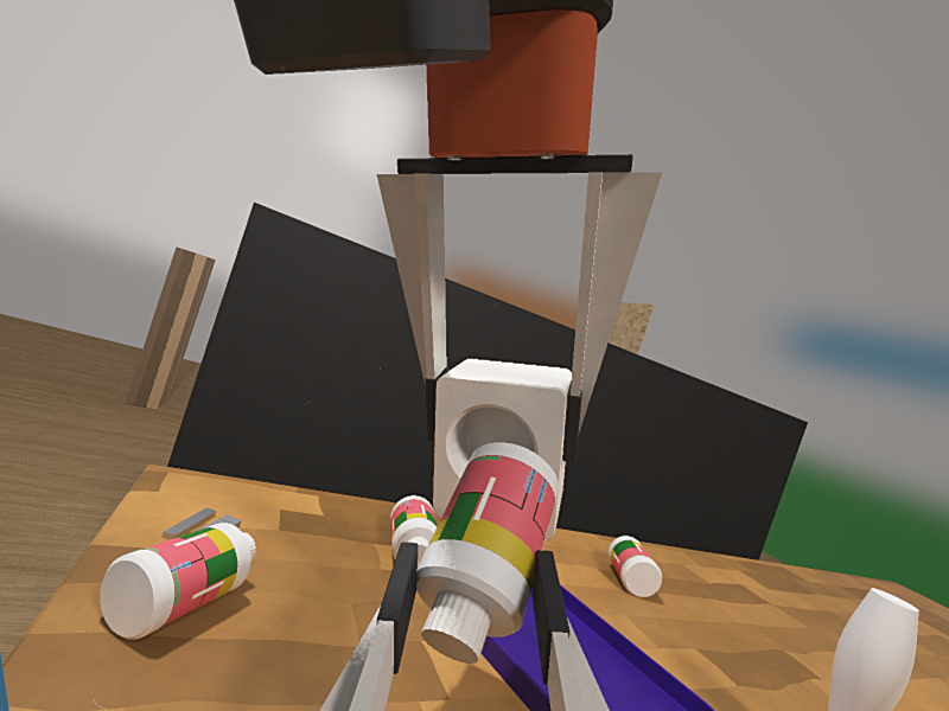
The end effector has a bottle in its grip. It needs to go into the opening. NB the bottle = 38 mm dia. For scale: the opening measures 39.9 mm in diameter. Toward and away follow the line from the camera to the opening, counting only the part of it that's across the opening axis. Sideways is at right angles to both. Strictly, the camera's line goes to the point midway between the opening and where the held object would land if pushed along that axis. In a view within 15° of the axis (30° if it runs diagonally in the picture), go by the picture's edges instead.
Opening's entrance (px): (490, 449)
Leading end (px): (514, 472)
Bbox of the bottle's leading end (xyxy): [476, 442, 554, 499]
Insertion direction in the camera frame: [0.27, -0.18, 0.94]
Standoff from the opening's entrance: 17.1 mm
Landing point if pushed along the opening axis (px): (521, 455)

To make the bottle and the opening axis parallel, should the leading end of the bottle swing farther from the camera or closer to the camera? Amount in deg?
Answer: Farther, 26°
